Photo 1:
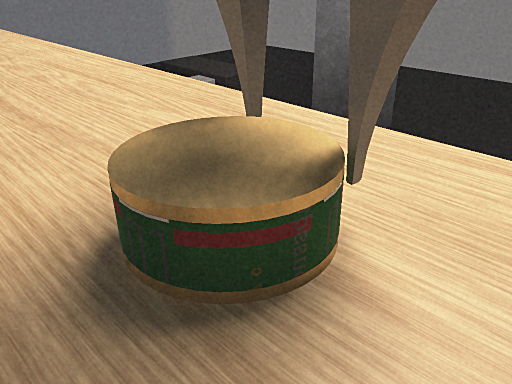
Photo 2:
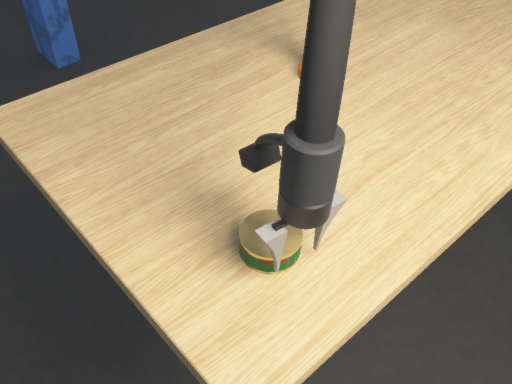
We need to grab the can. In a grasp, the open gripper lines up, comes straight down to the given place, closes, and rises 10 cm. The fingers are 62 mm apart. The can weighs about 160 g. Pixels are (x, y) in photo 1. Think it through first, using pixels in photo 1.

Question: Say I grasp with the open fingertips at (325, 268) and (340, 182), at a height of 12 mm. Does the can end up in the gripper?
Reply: Way in: clear.
The fingers overlap it by 23 mm from their tips.
They meet a corner or a slope.
That's too steep for friction to hold.
Answer: No.
